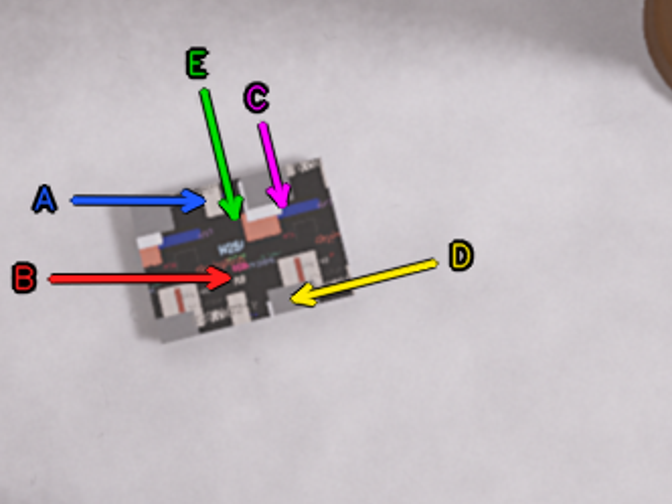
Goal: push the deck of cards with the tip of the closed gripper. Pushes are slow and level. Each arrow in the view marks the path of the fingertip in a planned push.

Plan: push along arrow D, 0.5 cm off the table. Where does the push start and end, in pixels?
From [433, 263] to [295, 298]

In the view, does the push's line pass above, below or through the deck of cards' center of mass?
Below it

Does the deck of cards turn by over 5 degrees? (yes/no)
yes
